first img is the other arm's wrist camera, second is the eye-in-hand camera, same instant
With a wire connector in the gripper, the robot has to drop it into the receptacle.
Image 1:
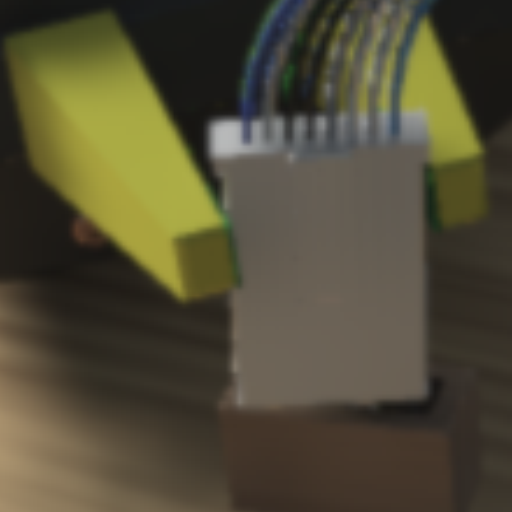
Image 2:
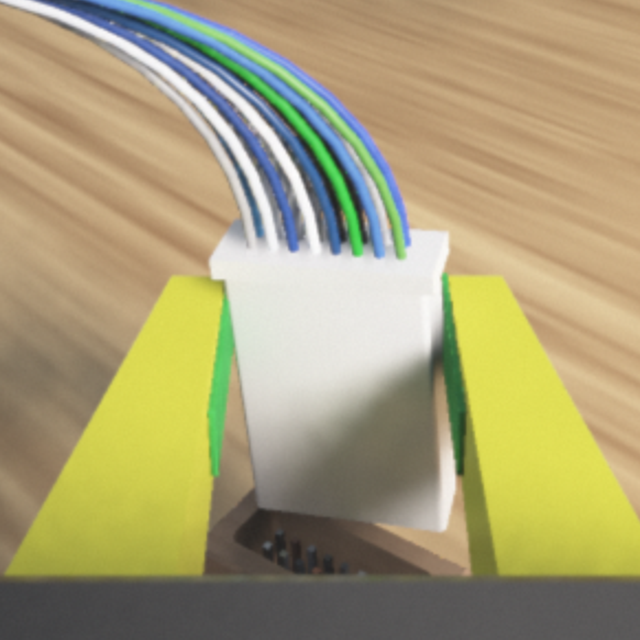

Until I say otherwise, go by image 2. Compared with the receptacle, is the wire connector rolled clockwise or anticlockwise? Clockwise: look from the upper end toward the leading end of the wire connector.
Anticlockwise
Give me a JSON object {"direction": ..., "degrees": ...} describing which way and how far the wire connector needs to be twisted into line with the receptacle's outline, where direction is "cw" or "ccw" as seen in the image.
{"direction": "cw", "degrees": 20}
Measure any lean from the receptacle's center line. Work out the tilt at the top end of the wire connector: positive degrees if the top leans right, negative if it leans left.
-2°
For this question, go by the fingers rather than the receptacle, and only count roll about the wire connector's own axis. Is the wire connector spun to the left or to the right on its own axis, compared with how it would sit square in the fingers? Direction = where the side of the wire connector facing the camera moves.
Left
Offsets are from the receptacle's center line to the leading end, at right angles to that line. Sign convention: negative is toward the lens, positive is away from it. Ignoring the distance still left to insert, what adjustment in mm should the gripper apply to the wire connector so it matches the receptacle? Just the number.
-4
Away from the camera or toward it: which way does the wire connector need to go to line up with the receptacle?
toward
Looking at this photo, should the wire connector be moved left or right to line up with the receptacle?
It should be moved left.
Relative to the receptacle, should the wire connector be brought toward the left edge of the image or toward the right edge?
It should be brought toward the left edge.
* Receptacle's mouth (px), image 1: (347, 386)
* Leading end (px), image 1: (331, 387)
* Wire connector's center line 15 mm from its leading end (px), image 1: (325, 260)
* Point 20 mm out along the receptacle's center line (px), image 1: (332, 221)
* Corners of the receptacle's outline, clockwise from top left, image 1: (269, 357), (447, 377), (430, 416), (248, 394)
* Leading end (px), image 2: (356, 497)
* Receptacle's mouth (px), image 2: (329, 556)
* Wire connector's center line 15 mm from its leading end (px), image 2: (342, 373)
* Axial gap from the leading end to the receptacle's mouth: 3 mm
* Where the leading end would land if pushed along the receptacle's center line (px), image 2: (358, 522)
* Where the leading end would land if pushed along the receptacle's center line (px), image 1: (333, 413)
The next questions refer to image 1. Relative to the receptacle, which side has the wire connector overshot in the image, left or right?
Left
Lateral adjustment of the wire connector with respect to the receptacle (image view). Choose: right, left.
Right
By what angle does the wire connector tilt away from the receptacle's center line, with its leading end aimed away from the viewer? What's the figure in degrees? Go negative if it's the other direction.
-1
